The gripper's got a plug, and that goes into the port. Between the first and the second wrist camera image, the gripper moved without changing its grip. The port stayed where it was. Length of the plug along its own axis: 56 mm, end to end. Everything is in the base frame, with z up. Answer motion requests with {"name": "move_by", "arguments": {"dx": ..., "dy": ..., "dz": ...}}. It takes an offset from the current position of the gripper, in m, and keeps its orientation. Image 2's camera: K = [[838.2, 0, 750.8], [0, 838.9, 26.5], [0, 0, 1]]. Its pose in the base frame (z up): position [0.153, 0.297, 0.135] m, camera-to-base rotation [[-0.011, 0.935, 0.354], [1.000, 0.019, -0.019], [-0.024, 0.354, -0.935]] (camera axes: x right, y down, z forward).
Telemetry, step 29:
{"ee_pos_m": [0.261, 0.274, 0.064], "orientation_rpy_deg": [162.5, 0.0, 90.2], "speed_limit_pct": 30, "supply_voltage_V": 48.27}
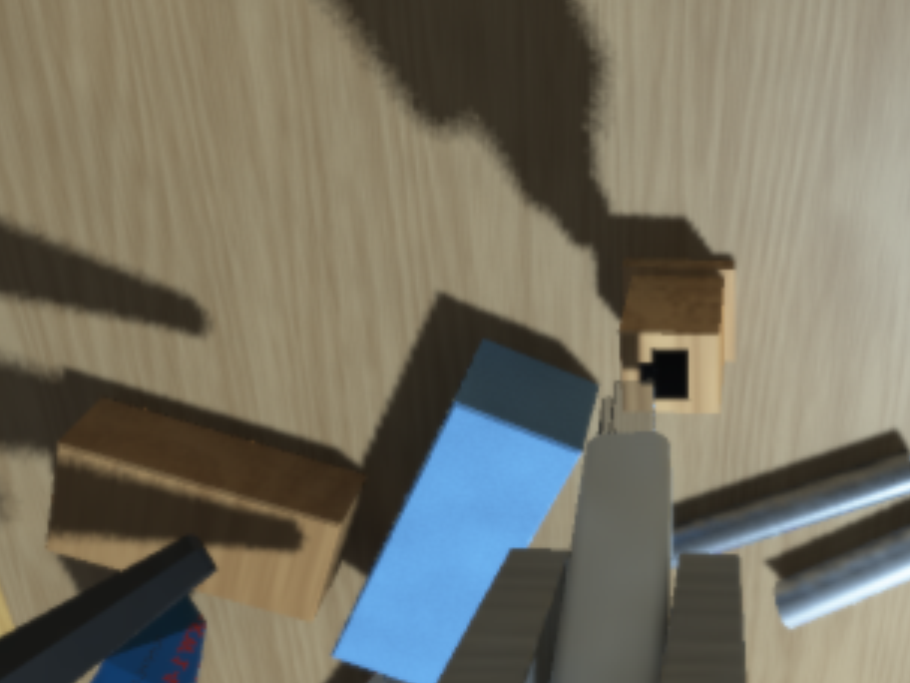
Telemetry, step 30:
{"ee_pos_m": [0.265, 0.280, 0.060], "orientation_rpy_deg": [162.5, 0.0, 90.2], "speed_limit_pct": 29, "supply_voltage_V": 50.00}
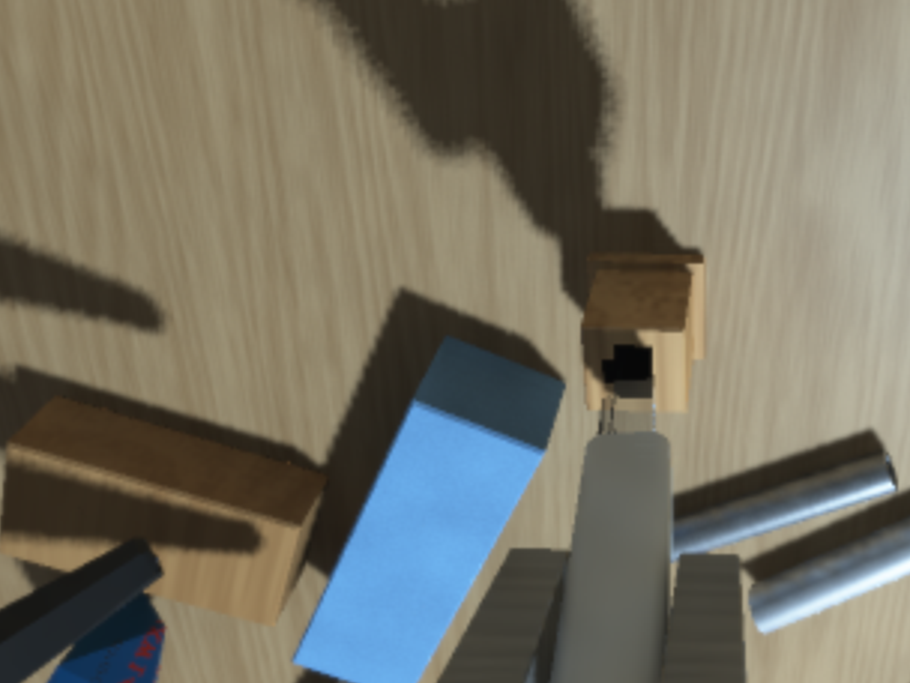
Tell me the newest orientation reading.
[162.5, 0.0, 90.2]

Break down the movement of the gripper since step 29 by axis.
[0.004, 0.006, -0.004]

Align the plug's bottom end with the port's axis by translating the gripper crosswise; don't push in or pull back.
{"name": "move_by", "arguments": {"dx": -0.003, "dy": -0.001, "dz": 0.000}}

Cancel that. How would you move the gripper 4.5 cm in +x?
{"name": "move_by", "arguments": {"dx": 0.045, "dy": 0.000, "dz": 0.000}}
